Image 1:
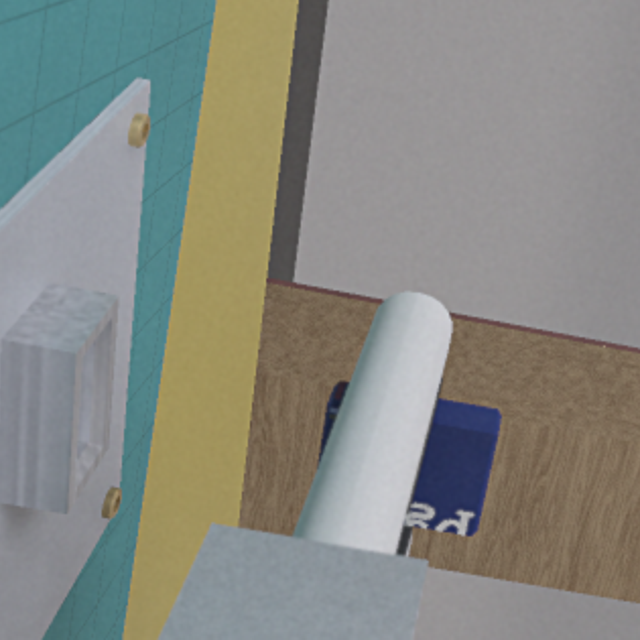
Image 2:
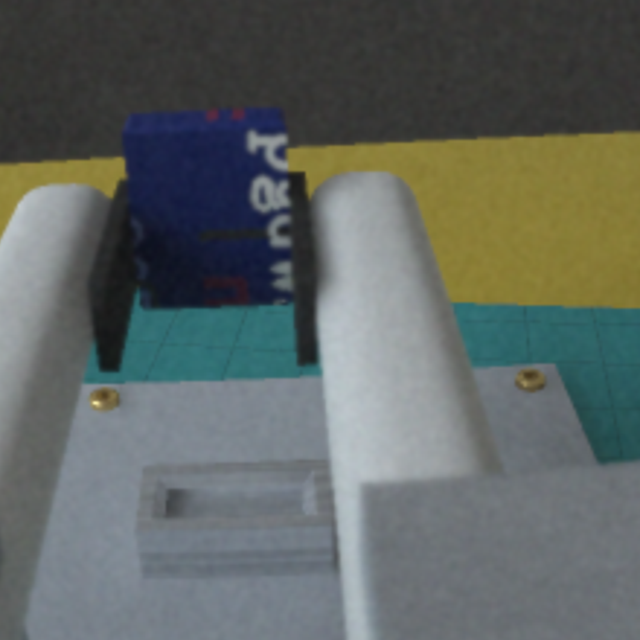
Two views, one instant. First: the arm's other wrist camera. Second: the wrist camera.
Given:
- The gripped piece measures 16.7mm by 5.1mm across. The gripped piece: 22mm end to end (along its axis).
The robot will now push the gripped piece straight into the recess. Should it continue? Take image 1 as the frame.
Yes. It's lined up and straight, so push it straight in.
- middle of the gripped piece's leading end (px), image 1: [322, 444]
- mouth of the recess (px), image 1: [93, 404]
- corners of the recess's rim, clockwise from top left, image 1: [107, 332], [99, 444], [79, 475], [86, 360]
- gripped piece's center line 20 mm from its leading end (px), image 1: [477, 471]
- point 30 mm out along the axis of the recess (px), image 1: [330, 446]
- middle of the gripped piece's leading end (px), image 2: [217, 298]
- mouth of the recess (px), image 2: [234, 494]
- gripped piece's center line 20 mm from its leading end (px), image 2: [205, 131]
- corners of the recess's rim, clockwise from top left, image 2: [166, 480], [303, 476], [305, 507], [163, 512]
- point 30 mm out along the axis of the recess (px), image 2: [218, 290]
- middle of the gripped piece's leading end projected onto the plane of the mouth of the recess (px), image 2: [232, 494]
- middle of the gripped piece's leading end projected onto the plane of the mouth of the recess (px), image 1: [93, 403]
